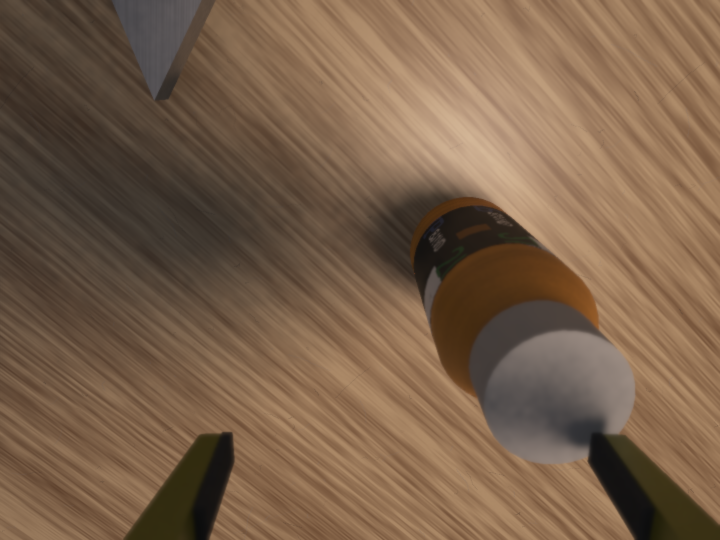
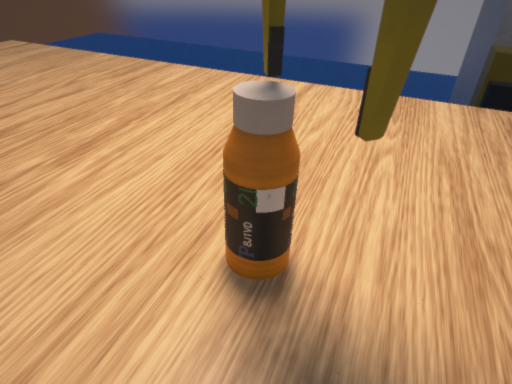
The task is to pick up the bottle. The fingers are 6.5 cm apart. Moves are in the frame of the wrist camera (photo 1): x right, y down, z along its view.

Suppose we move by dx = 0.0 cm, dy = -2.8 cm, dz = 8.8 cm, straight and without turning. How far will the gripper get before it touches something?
About 0.4 cm
